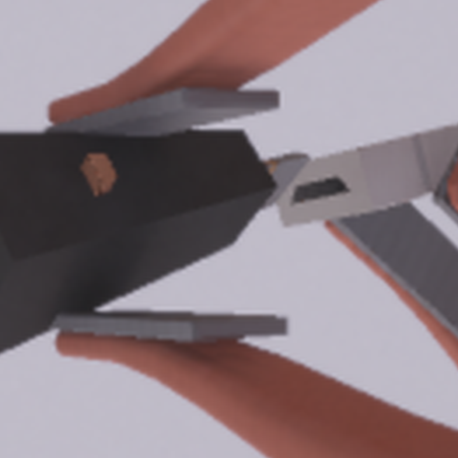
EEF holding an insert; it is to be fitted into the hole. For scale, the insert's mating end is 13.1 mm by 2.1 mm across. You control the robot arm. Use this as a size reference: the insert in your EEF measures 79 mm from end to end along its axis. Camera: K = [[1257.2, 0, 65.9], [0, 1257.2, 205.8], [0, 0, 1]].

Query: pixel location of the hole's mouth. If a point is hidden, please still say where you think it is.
(318, 189)
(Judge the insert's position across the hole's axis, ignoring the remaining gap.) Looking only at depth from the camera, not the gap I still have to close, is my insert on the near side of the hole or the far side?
It's on the near side.
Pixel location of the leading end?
(289, 175)
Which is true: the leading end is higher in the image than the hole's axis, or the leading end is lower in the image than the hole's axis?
higher
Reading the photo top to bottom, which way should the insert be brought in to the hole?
Toward the bottom
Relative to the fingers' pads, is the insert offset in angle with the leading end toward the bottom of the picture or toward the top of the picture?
up
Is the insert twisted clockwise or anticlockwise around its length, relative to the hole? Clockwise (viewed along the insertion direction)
anticlockwise
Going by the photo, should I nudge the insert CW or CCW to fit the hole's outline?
Nudge it 27° CW.
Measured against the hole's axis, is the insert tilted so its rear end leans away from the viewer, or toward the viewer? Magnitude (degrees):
0°
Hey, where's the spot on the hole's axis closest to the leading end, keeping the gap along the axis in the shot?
(283, 198)
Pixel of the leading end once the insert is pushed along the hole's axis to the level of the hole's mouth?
(324, 167)
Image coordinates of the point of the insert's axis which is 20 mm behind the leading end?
(174, 204)
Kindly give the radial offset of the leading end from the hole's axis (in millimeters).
4
